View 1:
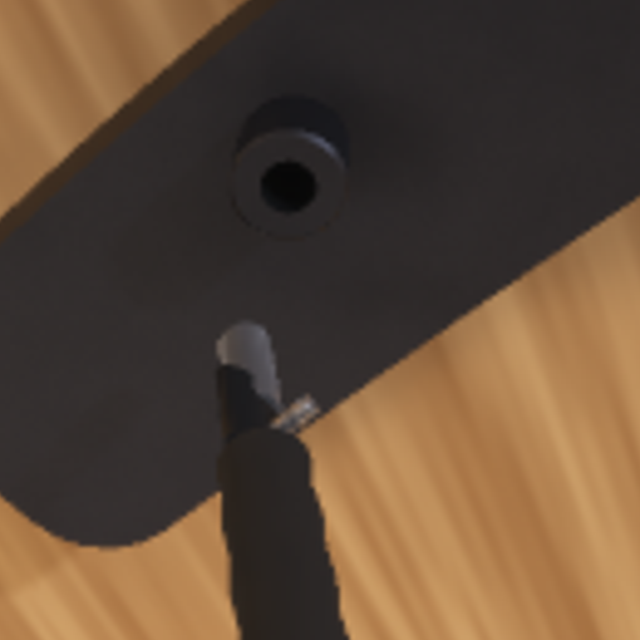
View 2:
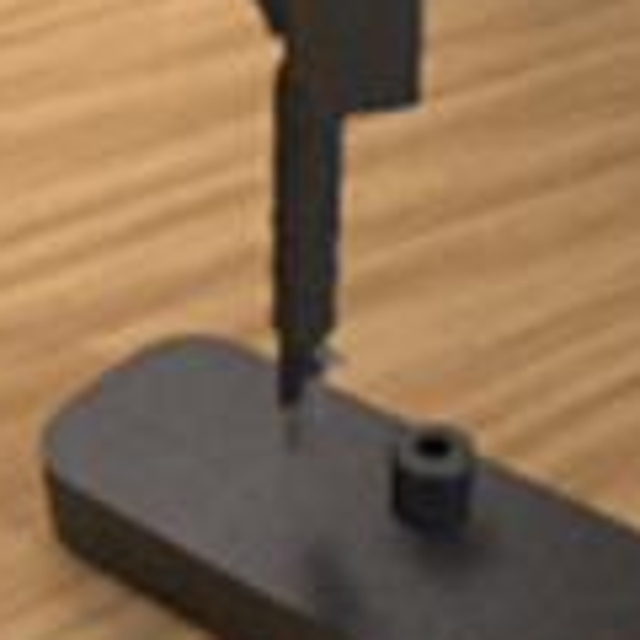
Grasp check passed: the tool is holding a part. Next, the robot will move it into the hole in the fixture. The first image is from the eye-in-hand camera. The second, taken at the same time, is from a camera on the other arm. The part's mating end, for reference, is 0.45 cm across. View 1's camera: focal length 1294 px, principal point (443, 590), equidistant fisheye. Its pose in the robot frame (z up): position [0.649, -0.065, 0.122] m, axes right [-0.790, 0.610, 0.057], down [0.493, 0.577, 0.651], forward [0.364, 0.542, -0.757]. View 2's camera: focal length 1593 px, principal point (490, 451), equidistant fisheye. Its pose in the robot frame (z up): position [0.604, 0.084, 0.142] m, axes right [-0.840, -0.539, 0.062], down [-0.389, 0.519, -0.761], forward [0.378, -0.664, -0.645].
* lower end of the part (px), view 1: (244, 344)
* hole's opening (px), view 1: (288, 187)
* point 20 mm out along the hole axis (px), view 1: (275, 298)
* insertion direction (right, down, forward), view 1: [-0.06, -0.65, 0.76]
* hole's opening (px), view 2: (433, 446)
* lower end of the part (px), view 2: (301, 439)
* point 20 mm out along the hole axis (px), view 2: (440, 304)
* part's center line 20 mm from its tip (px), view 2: (303, 313)
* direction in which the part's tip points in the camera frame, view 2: [-0.10, 0.66, 0.74]
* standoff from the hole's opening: 0.5 mm
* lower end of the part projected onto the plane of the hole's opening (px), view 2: (301, 442)
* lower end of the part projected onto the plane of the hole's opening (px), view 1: (244, 341)
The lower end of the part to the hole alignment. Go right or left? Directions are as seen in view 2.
right
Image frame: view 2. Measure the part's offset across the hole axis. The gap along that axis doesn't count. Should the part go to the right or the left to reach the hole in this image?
The right
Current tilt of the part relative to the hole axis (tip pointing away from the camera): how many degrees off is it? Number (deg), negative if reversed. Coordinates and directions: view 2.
8
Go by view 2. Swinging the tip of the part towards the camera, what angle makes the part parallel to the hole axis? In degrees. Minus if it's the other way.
8
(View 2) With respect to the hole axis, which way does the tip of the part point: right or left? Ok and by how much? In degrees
2° left
